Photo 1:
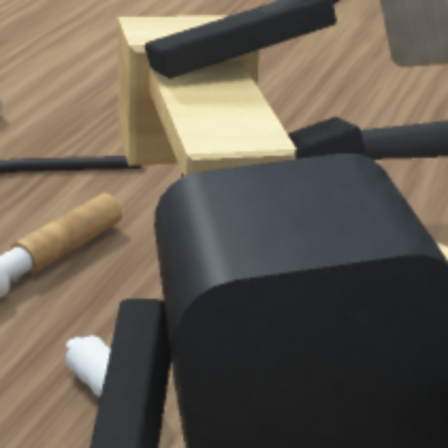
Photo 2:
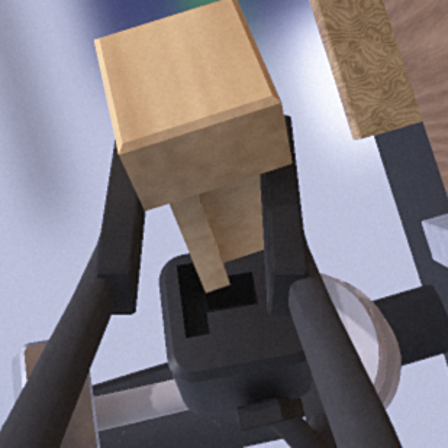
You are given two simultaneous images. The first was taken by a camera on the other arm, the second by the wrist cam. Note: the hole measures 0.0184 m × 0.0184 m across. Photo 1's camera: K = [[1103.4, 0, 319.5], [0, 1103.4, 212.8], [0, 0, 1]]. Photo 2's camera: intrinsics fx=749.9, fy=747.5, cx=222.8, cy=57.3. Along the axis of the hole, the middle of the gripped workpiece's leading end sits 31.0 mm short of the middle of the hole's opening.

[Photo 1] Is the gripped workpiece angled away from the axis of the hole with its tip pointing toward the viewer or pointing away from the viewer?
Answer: away

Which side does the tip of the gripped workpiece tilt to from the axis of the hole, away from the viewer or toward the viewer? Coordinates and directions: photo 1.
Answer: away

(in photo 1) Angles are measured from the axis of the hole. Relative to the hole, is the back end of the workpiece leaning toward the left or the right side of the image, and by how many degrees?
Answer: Toward the left side, 3 degrees

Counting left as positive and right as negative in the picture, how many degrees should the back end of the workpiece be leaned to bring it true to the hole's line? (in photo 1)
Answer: -3°

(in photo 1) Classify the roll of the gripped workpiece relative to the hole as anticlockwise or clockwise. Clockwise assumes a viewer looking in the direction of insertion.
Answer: anticlockwise

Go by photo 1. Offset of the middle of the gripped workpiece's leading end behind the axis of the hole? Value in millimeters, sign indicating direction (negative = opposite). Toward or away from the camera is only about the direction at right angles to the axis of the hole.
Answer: 6.2

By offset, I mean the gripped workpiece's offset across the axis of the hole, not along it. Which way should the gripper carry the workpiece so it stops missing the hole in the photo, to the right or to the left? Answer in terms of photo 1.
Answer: It should carry it to the left.

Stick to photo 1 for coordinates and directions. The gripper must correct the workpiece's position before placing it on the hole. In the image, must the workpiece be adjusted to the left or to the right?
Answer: To the left
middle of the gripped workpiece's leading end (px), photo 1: (240, 202)
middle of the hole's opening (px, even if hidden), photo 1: (254, 258)
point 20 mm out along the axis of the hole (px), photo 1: (233, 198)
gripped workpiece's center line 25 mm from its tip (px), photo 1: (209, 138)
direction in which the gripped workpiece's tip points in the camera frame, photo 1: [0.28, 0.47, -0.83]
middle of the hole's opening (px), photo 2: (218, 294)
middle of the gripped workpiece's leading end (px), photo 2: (236, 243)
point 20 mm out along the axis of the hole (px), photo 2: (211, 259)
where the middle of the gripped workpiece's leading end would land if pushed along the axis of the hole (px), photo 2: (243, 298)
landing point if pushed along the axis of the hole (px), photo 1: (273, 293)
